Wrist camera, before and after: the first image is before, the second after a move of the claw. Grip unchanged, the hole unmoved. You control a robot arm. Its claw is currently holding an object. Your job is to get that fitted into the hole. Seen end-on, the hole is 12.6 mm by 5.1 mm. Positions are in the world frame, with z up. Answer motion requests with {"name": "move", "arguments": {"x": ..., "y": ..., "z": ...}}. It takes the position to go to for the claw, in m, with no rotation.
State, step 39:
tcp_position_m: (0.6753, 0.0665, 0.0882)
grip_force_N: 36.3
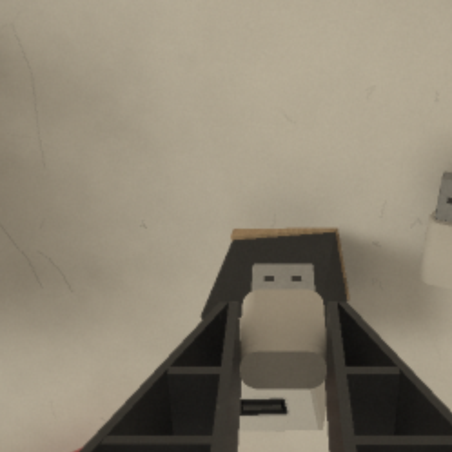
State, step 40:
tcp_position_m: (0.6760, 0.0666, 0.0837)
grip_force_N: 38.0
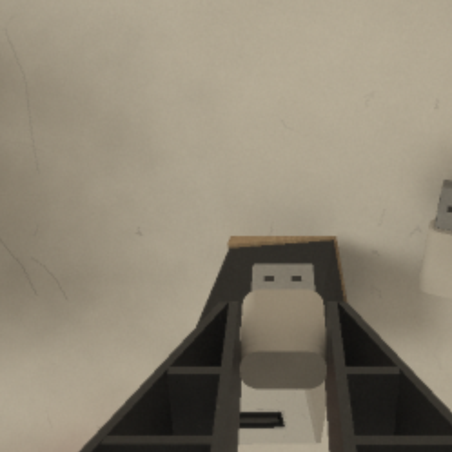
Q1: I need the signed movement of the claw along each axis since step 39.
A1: (0.0007, 0.0001, -0.0045)

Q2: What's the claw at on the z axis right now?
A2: 0.0837

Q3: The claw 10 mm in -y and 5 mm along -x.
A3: {"name": "move", "arguments": {"x": 0.6710, "y": 0.0566, "z": 0.0837}}
